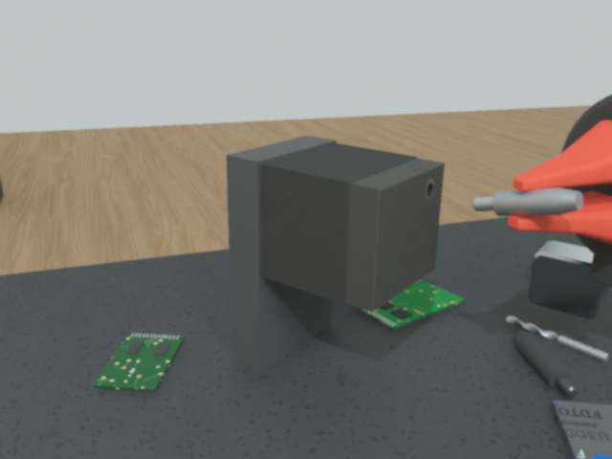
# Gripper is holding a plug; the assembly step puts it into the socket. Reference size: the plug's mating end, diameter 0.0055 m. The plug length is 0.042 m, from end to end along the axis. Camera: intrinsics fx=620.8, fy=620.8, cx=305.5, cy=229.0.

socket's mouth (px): (429, 189)
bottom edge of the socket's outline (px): (428, 196)
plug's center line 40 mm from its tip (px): (573, 200)
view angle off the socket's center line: 66°
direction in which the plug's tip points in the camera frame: [-0.66, 0.00, 0.75]
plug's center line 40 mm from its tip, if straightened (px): (579, 226)
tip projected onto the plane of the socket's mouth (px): (421, 193)

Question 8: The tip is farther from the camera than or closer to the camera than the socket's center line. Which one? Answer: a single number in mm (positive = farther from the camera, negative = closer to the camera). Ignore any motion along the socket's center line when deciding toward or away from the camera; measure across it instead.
-7.7

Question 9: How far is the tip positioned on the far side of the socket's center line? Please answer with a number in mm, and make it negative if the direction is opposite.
-7.7

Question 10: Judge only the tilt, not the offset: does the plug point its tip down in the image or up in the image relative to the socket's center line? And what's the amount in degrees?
down, 12°

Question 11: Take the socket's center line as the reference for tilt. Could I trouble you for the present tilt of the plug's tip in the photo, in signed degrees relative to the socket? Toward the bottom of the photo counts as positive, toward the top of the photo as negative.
+12°

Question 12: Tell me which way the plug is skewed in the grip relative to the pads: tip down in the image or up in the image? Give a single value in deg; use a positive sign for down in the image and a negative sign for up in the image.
16

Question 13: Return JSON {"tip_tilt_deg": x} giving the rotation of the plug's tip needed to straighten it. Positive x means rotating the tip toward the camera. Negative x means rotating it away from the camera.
{"tip_tilt_deg": 14}

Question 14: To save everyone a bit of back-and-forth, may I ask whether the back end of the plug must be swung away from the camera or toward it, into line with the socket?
Away

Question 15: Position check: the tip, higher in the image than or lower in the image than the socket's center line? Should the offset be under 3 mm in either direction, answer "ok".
ok

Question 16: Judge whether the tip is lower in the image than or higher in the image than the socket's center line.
lower
